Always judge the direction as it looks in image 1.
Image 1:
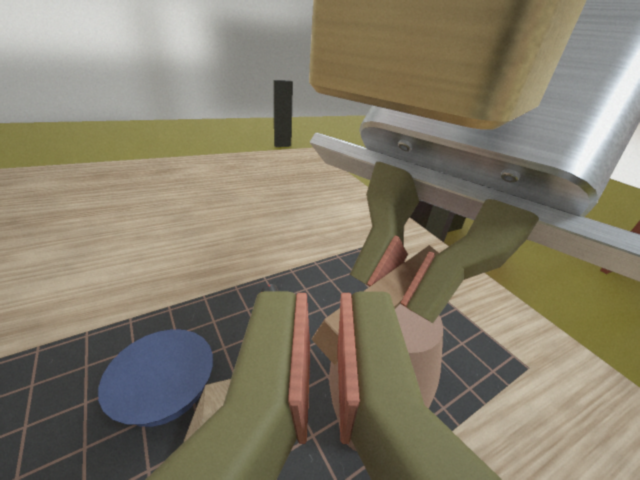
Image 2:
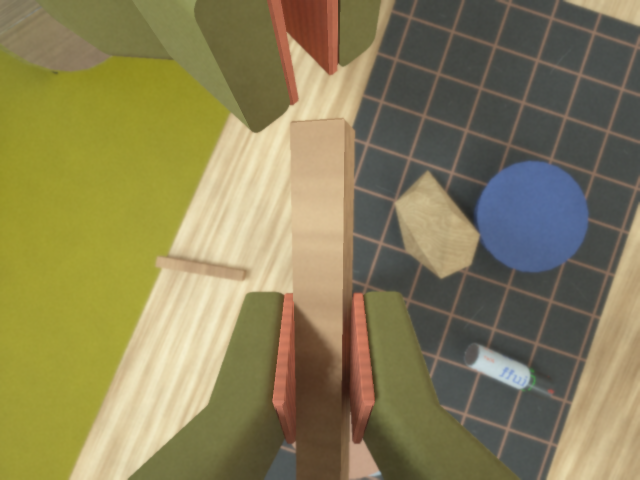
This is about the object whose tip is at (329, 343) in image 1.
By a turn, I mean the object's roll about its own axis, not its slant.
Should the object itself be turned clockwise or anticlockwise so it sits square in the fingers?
Anticlockwise
